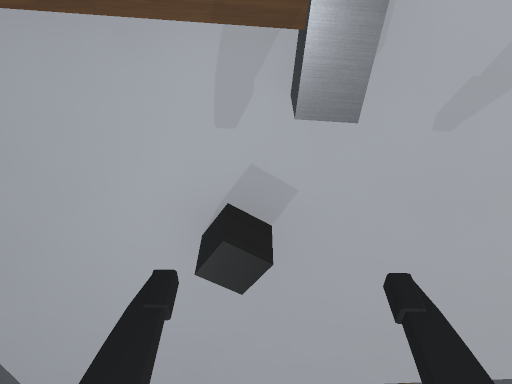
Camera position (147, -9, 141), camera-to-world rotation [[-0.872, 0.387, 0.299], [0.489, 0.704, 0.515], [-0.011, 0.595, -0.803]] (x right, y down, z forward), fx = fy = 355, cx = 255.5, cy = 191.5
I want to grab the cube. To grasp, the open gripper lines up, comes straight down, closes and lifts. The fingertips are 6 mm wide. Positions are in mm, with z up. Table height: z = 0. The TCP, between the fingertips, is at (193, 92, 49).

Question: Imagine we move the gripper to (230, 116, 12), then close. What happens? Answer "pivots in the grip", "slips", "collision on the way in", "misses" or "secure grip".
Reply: slips

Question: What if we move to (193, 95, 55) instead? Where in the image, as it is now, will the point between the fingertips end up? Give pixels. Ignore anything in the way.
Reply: (285, 293)

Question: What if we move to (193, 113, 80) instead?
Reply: (311, 380)

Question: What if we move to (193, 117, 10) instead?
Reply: (299, 245)

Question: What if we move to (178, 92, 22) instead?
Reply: (307, 218)

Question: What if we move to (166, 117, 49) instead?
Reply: (367, 293)

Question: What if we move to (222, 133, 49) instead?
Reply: (266, 347)

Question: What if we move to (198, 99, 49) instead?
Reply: (277, 292)
